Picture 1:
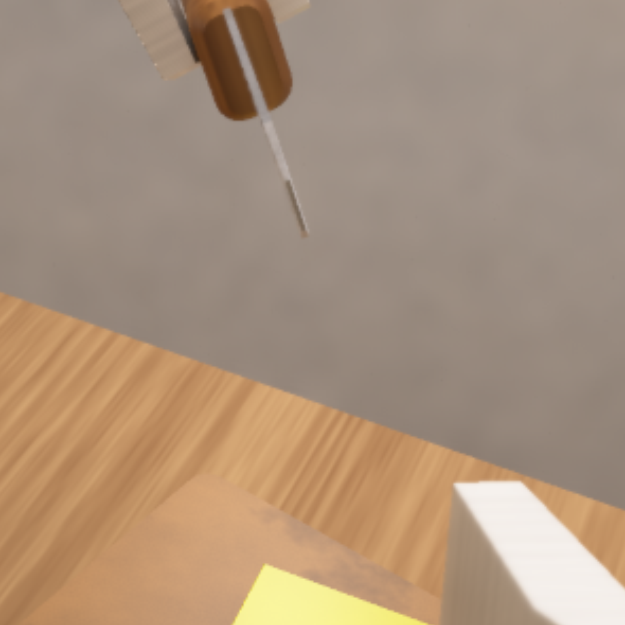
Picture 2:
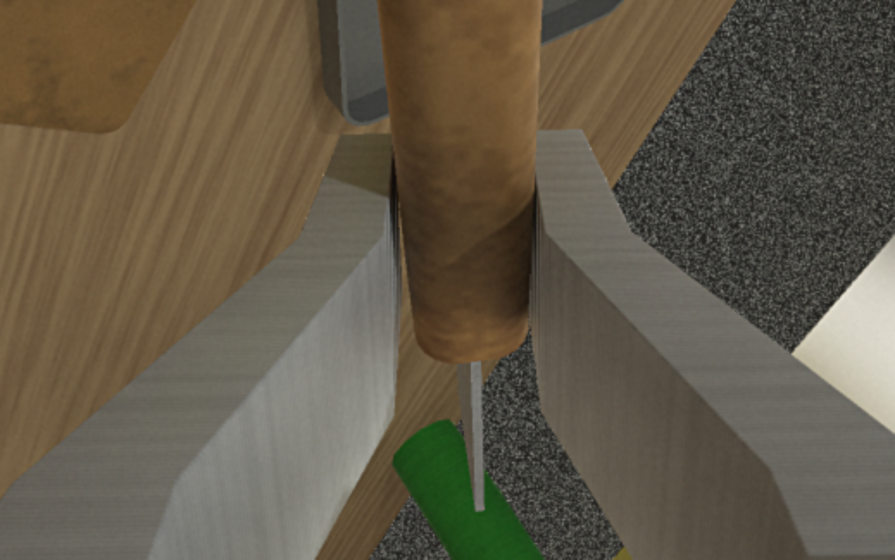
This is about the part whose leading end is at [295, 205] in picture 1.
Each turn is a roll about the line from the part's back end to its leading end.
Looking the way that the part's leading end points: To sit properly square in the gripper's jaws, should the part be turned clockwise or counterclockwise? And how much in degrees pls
7 deg clockwise

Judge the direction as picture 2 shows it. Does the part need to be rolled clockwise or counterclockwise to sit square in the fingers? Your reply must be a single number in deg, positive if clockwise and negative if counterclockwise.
+7

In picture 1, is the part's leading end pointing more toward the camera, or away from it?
Toward

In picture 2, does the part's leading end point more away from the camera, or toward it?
Away
